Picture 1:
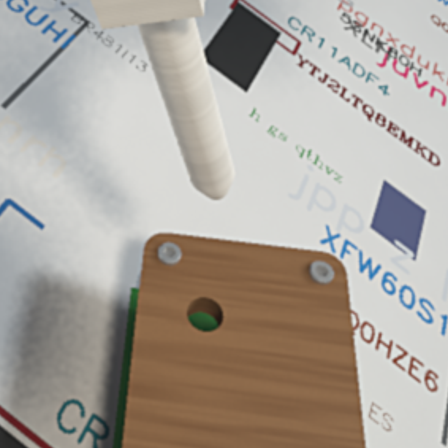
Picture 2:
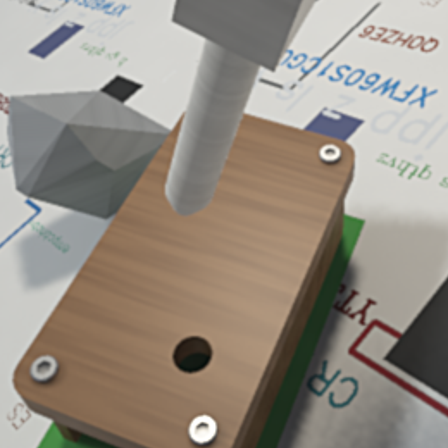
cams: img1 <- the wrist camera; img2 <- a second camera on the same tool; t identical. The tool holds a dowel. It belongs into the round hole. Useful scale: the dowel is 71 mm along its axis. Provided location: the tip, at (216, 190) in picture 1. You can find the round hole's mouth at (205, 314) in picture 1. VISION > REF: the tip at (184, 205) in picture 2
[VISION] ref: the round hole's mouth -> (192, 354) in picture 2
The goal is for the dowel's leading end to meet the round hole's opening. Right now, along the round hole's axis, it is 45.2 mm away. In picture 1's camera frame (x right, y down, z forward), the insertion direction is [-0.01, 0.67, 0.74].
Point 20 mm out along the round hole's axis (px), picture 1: (218, 264)
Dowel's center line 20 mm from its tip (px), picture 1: (190, 102)
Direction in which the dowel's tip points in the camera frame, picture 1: [0.29, 0.66, 0.69]
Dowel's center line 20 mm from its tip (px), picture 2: (210, 122)
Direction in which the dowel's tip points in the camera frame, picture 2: [-0.28, 0.58, 0.76]
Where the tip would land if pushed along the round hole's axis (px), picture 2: (214, 350)
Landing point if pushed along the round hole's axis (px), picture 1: (187, 321)
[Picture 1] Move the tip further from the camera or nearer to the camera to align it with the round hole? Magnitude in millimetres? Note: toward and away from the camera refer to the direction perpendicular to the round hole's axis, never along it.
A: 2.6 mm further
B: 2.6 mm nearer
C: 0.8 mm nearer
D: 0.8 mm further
A
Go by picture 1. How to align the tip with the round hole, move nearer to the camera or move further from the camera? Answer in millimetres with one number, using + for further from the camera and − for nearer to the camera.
+2.6
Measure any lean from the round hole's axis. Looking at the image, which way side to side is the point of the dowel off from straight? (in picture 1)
Right
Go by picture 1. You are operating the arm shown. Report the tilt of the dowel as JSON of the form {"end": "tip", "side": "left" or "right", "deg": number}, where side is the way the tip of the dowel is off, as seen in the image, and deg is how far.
{"end": "tip", "side": "right", "deg": 17}
